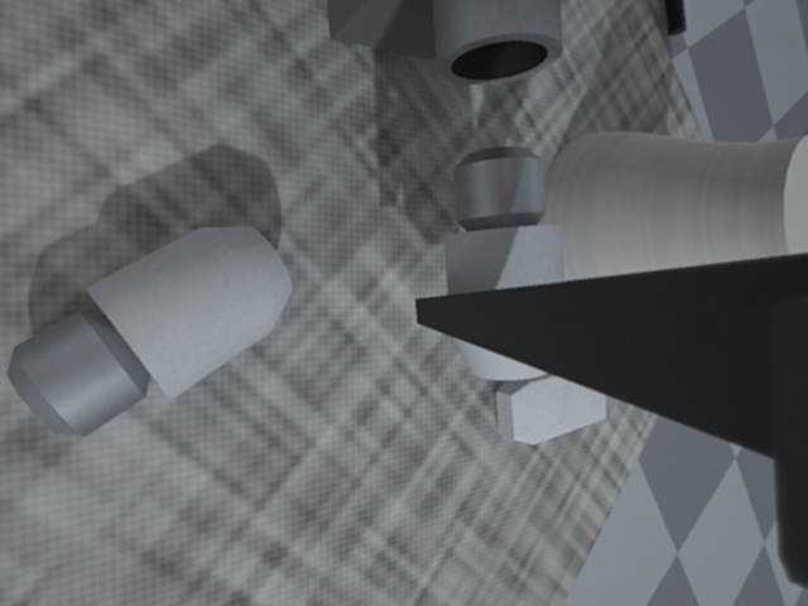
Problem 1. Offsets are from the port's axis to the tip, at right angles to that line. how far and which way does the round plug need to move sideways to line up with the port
1 mm right

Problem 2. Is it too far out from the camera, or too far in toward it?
Too far out from the camera, 2 mm.

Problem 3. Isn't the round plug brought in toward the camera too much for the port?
No

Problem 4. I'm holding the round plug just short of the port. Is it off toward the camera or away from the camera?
It's off away from the camera.
